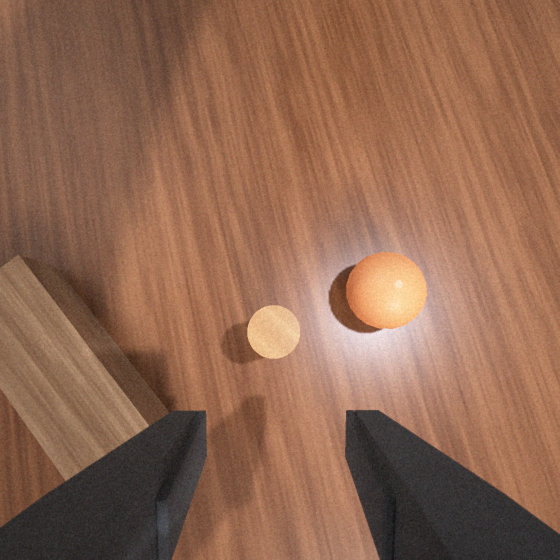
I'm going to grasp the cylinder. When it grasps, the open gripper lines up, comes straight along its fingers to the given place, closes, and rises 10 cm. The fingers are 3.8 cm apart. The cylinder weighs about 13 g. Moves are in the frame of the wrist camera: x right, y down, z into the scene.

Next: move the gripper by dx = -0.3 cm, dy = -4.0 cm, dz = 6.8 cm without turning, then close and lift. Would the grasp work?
No.

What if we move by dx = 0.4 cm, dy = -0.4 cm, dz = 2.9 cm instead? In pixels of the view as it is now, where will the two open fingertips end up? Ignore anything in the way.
(236, 386) and (341, 386)
